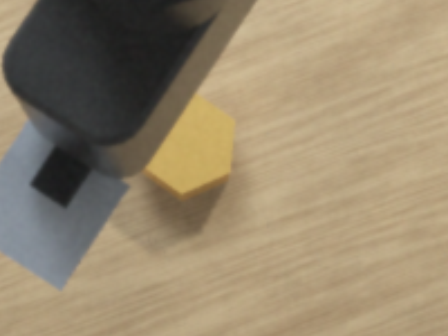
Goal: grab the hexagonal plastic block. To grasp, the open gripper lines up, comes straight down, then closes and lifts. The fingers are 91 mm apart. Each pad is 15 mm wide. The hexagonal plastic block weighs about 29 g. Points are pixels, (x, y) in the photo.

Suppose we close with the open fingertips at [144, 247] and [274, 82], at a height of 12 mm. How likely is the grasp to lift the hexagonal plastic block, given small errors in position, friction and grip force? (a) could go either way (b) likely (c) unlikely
b
